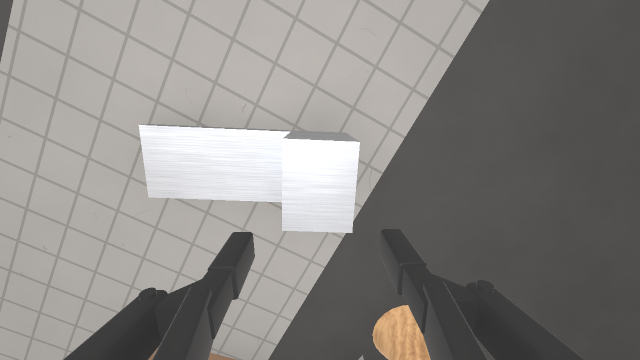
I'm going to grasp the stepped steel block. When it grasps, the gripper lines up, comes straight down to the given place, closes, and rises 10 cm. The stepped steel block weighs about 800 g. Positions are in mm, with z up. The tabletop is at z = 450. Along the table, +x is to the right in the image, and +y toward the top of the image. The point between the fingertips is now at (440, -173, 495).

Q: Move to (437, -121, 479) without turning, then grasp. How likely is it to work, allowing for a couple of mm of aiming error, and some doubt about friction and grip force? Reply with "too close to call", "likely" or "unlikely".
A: likely
